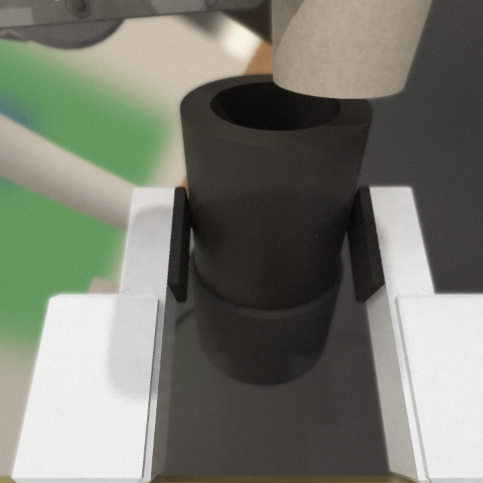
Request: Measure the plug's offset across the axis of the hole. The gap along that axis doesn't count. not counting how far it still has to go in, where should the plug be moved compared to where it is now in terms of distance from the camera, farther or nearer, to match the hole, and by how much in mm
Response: farther, 5 mm
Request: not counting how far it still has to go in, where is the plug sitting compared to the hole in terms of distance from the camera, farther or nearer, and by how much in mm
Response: nearer, 5 mm
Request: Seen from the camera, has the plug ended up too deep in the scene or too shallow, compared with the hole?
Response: Too shallow
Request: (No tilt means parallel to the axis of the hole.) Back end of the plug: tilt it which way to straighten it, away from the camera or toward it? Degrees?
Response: Toward the camera, 4°
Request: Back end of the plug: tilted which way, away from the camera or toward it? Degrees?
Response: Away from the camera, 4°
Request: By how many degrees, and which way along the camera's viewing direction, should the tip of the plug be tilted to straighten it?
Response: 4° away from the camera
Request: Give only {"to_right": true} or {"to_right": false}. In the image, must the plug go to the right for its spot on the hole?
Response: {"to_right": false}
